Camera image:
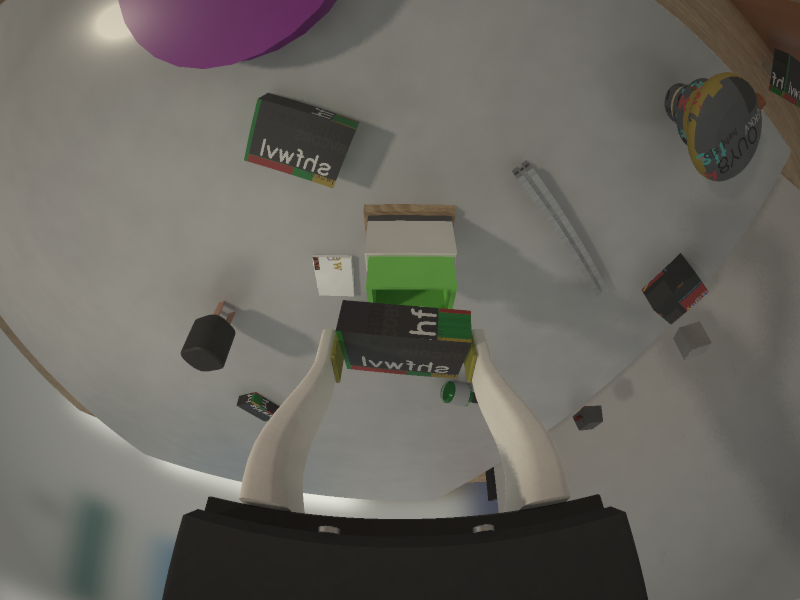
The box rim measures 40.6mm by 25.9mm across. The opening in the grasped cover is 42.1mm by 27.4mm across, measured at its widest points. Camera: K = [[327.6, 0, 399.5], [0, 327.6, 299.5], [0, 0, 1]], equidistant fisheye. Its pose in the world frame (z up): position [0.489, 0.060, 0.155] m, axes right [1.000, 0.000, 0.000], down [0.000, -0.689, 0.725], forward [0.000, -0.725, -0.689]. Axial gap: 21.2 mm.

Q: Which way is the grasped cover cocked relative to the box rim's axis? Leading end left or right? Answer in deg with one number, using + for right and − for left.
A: 5

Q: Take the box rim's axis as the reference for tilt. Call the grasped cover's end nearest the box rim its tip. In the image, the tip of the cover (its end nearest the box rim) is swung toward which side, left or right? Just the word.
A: right

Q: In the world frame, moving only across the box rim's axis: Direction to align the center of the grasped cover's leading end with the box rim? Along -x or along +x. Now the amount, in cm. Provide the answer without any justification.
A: 0.31 cm +x

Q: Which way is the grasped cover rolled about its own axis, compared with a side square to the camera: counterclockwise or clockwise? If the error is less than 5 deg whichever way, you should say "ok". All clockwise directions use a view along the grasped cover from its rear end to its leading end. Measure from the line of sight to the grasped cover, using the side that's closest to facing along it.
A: ok

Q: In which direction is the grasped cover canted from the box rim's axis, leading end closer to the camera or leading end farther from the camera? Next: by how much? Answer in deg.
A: 0 deg

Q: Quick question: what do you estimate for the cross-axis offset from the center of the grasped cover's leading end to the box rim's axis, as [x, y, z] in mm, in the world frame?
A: [3.1, -13.5, -1.8]

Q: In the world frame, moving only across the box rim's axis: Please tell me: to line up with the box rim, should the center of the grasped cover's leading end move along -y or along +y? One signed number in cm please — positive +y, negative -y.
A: -1.35

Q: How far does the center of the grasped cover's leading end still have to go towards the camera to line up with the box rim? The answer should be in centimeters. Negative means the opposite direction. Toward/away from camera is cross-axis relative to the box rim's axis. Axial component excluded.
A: -1.37

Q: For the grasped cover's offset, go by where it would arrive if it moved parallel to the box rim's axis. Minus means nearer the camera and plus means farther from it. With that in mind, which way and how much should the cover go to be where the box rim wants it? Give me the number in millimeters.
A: +13.7 mm
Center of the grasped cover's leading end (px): (405, 327)
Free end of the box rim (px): (411, 304)
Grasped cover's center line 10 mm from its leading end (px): (403, 349)
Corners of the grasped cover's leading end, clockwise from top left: (342, 299), (470, 310), (456, 350), (352, 341)
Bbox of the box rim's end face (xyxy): [365, 287, 457, 318]
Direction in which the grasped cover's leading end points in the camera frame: [0.09, -0.80, 0.59]
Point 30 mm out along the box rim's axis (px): (412, 362)
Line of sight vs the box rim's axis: 55 deg
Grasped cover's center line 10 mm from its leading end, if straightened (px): (405, 350)
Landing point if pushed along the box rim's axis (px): (404, 286)
